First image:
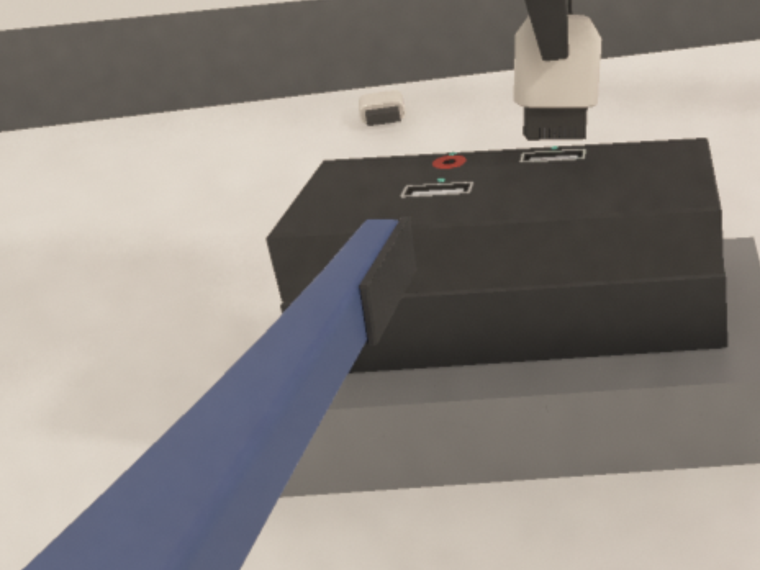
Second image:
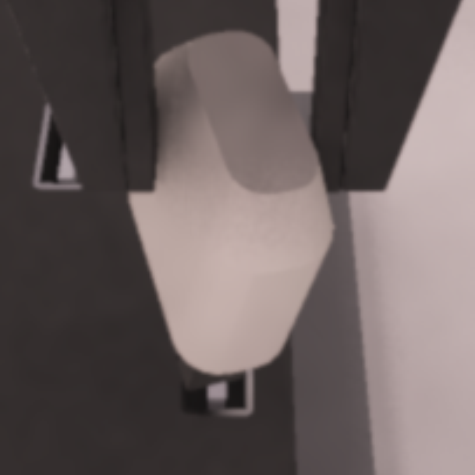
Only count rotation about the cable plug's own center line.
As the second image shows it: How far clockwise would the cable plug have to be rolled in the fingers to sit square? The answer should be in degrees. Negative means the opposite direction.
18
